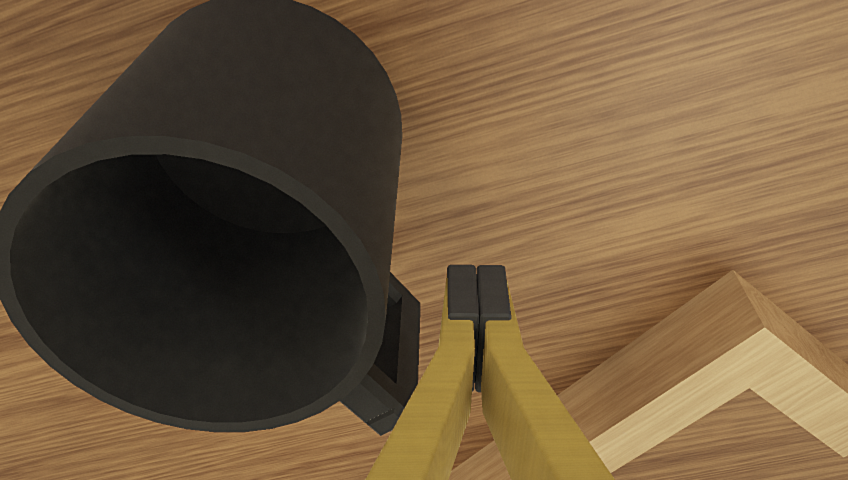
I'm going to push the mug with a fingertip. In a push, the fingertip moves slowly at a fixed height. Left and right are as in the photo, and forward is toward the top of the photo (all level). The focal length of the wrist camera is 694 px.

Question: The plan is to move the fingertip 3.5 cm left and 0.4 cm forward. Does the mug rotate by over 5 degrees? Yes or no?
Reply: No

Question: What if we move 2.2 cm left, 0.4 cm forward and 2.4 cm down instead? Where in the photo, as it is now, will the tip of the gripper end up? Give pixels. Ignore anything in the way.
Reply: (384, 230)

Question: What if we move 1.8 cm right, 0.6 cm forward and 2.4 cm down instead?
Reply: (540, 225)

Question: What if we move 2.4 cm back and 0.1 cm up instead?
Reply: (470, 377)

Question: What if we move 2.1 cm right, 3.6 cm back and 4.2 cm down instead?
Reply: (532, 303)

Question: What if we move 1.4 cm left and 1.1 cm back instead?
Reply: (412, 336)

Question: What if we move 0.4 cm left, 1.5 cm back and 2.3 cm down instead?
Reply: (454, 288)

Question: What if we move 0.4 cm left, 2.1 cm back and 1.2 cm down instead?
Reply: (454, 332)

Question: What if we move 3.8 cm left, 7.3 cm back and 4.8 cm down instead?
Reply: (351, 370)
